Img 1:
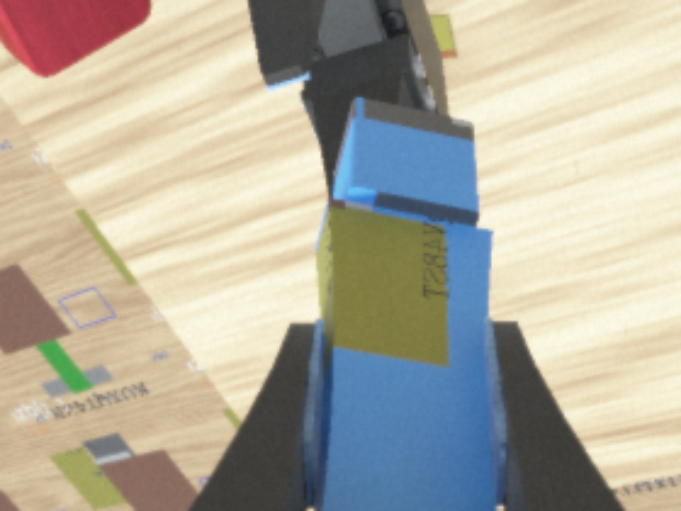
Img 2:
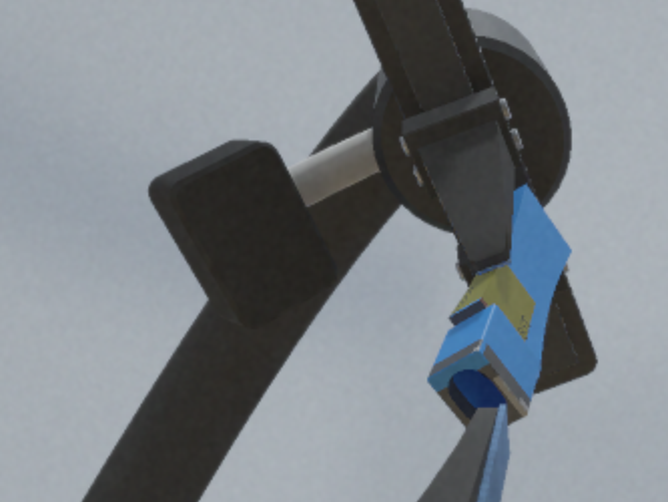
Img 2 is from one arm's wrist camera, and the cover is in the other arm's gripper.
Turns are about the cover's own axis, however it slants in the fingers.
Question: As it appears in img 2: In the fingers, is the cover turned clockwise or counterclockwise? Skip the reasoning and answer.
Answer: Counterclockwise
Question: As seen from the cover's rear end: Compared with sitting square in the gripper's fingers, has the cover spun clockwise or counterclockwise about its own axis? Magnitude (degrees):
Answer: 14° clockwise
